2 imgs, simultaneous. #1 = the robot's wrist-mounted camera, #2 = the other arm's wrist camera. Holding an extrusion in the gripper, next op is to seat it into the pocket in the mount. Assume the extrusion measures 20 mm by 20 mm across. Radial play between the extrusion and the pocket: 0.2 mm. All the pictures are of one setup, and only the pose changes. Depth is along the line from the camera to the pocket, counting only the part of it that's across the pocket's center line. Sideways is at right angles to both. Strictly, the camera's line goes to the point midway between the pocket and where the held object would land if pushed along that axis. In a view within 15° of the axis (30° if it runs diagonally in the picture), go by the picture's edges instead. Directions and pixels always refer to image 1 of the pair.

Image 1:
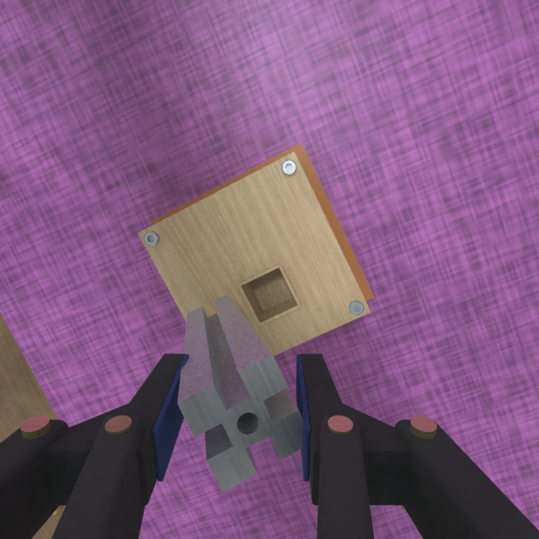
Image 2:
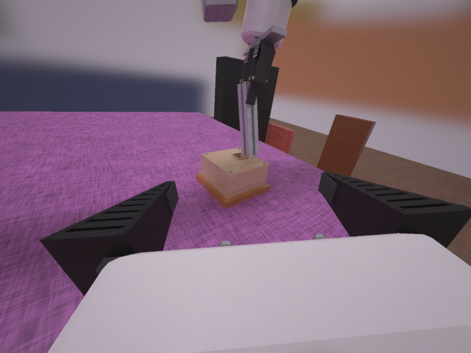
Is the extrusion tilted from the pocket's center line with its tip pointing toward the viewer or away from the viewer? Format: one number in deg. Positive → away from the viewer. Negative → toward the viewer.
13
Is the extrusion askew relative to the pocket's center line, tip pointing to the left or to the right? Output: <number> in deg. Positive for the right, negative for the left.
-10
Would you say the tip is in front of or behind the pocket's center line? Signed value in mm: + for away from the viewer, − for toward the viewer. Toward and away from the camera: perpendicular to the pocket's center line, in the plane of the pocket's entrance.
20.1
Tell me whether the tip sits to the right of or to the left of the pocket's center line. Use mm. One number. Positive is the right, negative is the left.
-16.0
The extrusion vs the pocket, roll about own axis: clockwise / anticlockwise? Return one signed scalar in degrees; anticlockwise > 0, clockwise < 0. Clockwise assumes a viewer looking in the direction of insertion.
-2
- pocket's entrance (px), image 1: (269, 295)
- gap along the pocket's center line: 10.4 mm

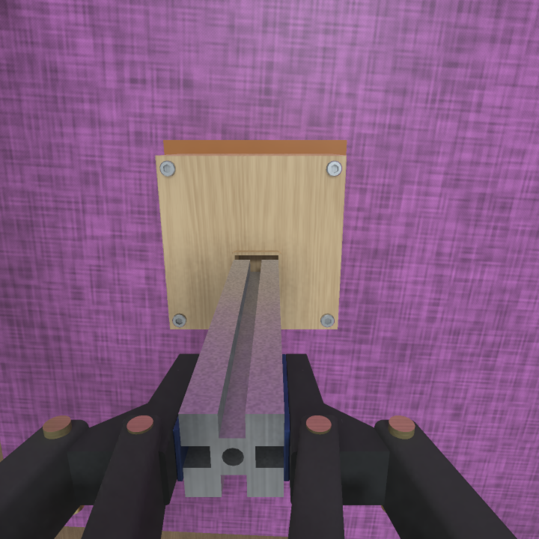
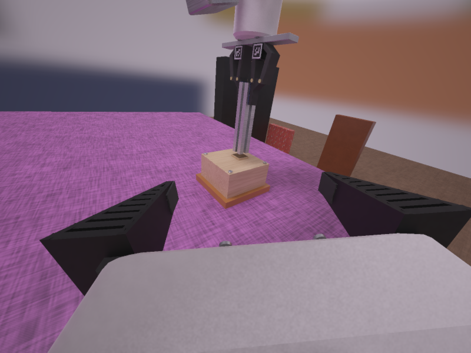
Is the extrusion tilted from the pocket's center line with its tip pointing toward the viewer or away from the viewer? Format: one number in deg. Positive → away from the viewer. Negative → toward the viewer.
0
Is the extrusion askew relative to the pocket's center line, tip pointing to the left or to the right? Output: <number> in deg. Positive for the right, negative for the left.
0
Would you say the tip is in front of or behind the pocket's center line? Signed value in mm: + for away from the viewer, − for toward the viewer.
0.0
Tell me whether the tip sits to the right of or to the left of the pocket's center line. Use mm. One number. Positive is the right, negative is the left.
0.0
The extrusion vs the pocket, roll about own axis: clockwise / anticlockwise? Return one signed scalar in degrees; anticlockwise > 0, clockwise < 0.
0
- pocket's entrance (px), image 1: (256, 276)
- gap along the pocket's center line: 7.0 mm

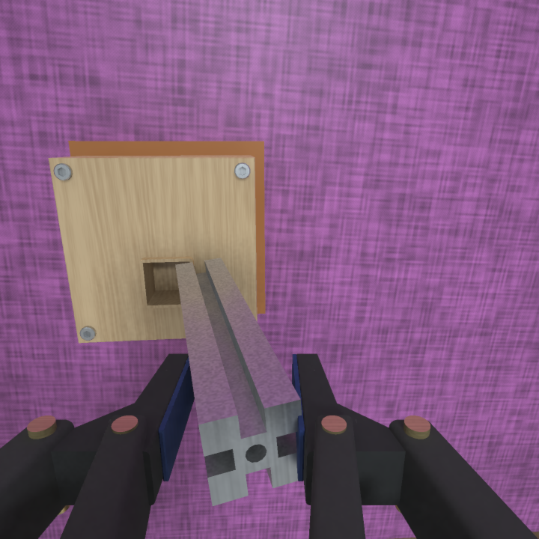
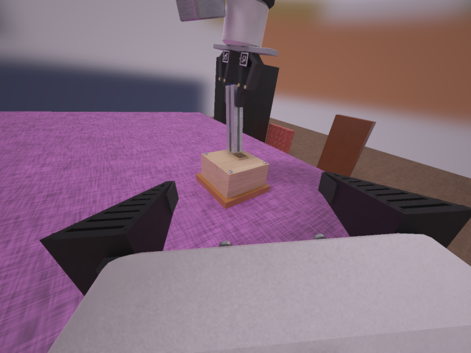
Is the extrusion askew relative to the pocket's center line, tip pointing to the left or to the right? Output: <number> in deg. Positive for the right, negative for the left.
-9
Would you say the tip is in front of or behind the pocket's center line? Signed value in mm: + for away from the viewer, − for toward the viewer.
-6.5
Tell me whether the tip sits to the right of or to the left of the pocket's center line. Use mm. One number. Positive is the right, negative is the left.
13.7
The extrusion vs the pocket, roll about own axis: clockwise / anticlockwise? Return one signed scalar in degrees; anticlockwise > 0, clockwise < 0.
5
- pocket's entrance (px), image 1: (168, 283)
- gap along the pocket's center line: 2.4 mm
